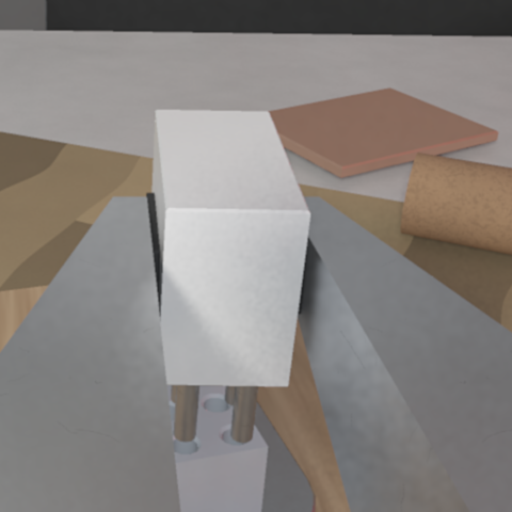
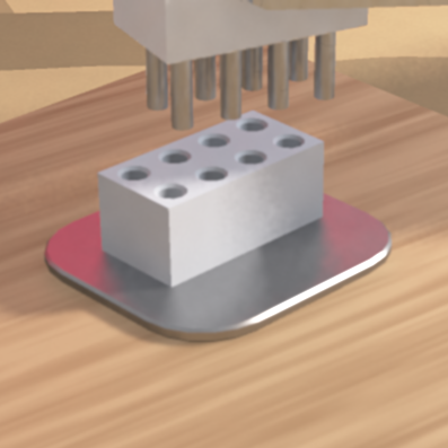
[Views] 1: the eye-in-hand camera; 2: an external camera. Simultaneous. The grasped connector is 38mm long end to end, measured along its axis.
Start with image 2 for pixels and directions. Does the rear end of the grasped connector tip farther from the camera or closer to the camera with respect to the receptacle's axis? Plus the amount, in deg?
1° farther

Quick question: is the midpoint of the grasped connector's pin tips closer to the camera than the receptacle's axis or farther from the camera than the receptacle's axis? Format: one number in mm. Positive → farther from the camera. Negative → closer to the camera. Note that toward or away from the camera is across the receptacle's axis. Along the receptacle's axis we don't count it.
5

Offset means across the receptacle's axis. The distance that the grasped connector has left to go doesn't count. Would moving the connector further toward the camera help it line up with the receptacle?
Yes

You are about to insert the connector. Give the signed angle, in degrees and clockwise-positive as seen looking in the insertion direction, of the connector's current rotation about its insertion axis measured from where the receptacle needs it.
+15°

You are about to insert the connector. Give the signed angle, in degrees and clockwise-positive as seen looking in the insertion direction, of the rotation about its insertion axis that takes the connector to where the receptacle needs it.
-15°
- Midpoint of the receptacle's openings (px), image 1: [184, 391]
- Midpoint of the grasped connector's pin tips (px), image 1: [205, 382]
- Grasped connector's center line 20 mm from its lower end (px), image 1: [214, 268]
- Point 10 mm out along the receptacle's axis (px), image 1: [186, 339]
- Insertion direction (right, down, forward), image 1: [-0.01, 0.89, 0.45]
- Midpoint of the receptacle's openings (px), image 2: [212, 156]
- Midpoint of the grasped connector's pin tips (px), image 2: [241, 101]
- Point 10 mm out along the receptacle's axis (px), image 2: [211, 94]
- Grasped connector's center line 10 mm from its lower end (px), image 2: [241, 38]
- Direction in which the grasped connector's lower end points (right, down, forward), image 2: [-0.04, 0.84, 0.54]
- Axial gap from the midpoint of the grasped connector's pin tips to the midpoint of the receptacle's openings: 7 mm
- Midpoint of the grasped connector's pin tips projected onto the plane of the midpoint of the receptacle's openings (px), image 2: [242, 141]
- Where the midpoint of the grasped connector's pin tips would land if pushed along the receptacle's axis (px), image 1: [203, 416]

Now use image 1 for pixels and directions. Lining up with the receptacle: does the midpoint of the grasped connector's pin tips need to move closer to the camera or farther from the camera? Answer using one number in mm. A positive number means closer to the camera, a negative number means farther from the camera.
-6

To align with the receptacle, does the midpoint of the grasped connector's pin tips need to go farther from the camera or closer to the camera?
Farther
